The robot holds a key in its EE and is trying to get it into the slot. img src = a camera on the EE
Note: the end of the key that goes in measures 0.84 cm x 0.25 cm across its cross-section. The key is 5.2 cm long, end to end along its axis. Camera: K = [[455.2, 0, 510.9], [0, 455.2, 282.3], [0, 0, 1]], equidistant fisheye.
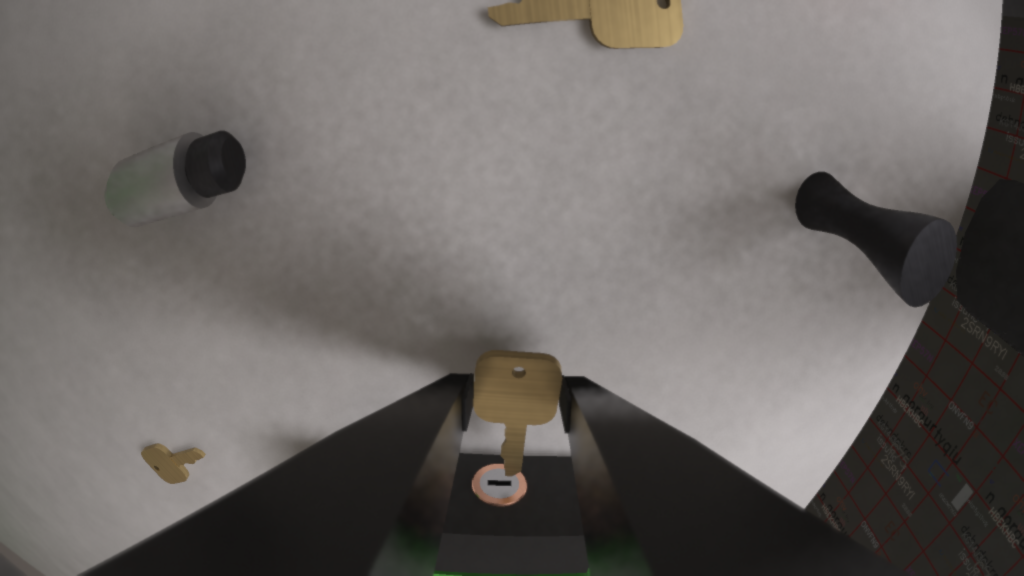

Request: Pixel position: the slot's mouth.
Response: (499, 483)

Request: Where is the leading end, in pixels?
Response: (508, 473)

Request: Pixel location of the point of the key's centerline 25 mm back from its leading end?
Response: (513, 423)

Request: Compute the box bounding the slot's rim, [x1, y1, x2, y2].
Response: [487, 479, 511, 486]

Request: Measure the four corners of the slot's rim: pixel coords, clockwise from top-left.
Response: (487, 479), (511, 480), (511, 486), (487, 485)

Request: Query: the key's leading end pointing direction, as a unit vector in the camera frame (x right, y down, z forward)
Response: [-0.07, 0.90, 0.43]

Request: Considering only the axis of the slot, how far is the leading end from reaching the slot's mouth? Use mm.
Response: 7.3 mm

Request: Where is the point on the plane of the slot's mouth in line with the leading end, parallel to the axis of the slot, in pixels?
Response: (507, 486)

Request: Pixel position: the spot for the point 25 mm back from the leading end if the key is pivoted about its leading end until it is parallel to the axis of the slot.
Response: (513, 423)

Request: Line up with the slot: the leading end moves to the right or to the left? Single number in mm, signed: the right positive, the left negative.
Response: -2.9

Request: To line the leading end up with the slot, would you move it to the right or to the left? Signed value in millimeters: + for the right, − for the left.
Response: -2.9
